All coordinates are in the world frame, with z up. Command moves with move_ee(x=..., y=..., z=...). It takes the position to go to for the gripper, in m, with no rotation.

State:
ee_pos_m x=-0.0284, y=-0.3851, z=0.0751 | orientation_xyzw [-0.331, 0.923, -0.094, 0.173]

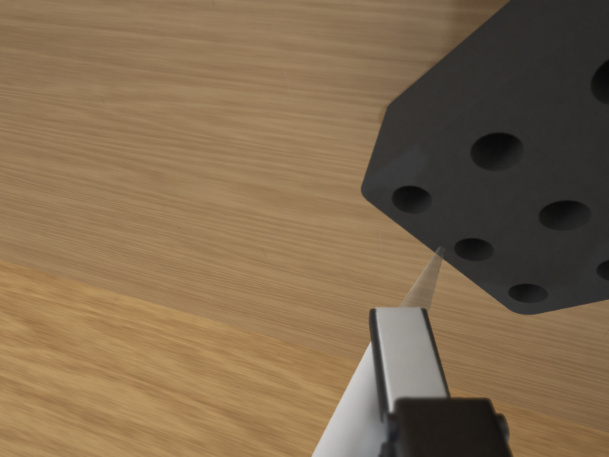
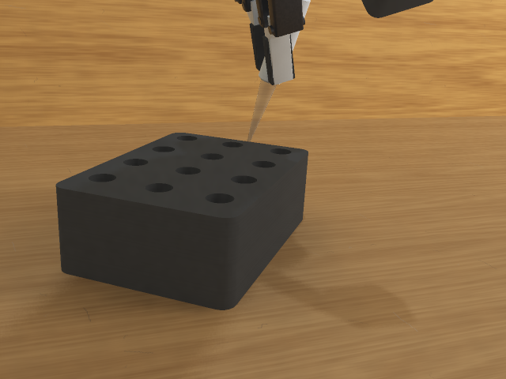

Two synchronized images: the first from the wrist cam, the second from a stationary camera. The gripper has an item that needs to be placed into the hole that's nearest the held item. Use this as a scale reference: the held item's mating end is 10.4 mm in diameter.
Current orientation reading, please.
[-0.331, 0.923, -0.094, 0.173]
